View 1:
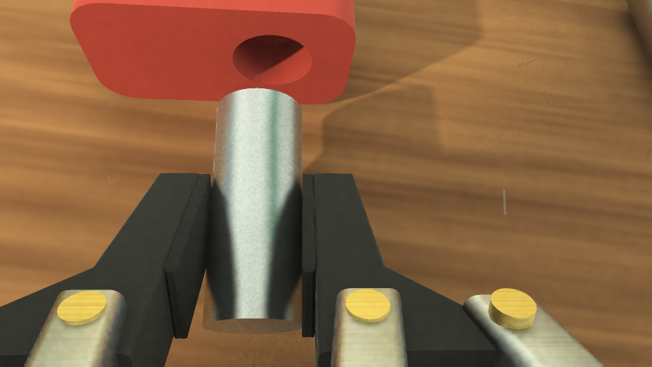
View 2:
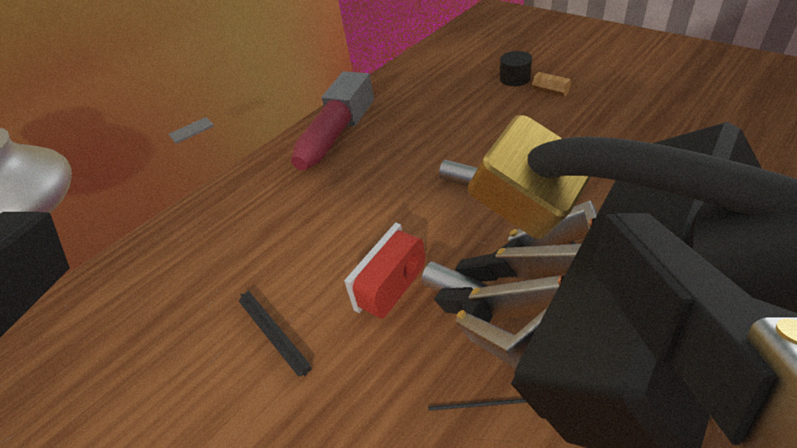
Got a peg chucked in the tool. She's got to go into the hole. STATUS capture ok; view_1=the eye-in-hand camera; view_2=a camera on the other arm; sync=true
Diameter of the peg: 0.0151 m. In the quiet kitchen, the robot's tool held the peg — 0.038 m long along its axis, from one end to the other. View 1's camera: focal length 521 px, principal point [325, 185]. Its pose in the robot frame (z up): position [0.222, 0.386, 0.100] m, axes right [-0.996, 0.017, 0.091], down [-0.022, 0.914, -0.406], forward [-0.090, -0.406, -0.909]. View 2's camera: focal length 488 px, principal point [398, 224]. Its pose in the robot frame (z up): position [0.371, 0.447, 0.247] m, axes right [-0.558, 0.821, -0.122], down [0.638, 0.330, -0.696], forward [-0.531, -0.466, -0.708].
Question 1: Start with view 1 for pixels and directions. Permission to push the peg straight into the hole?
Not yet. Move the peg 2.0 mm right and 3.8 mm away from the camera. Then guide it straight in.
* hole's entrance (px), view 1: [272, 61]
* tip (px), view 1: [259, 112]
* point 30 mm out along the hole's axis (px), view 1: [268, 201]
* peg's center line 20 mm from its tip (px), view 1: [256, 216]
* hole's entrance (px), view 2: [410, 266]
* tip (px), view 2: [428, 273]
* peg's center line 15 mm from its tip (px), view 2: [450, 282]
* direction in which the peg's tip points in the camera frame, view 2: [-0.83, -0.33, 0.46]
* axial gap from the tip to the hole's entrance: 14.2 mm
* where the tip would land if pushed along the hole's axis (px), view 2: [408, 264]
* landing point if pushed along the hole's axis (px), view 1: [262, 48]
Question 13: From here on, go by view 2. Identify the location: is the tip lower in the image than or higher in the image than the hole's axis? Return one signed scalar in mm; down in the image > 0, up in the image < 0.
-0.5
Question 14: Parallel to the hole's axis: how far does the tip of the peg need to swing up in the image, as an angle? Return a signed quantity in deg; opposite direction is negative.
0
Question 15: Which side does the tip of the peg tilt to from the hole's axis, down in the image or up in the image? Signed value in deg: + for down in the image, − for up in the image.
0
